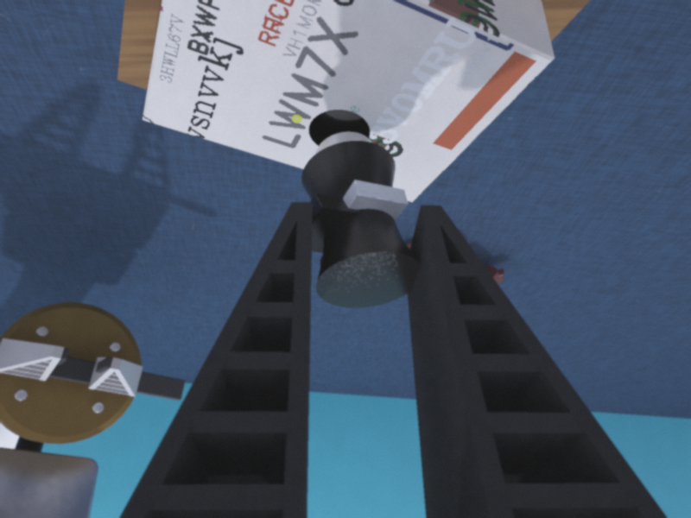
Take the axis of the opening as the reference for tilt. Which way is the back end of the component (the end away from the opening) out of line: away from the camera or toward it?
Toward it

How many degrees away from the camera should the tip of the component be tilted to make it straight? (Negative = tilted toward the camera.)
-4°

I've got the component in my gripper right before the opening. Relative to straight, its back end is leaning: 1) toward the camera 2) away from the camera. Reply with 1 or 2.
1

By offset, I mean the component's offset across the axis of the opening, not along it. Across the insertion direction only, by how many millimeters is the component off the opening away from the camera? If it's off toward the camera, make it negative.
-1.0 mm

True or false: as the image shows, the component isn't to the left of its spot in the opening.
True

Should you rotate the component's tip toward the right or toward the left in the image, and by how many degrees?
Toward the right, 10°

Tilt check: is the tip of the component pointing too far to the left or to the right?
left
